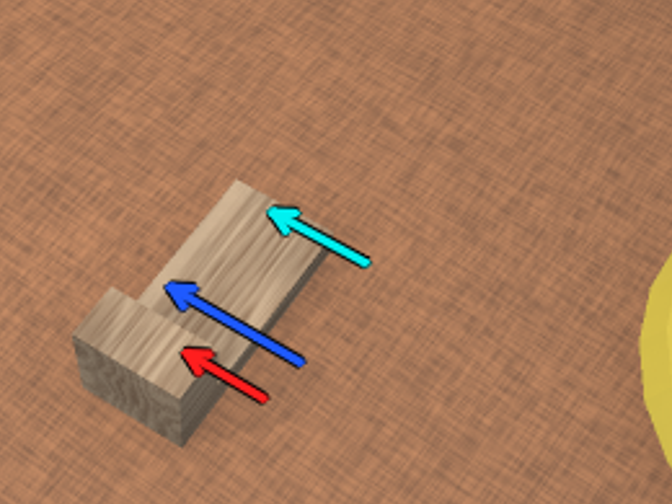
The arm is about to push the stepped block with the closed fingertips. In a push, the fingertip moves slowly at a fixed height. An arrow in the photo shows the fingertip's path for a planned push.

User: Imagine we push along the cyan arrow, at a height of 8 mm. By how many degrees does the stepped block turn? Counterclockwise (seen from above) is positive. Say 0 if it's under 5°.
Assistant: 24
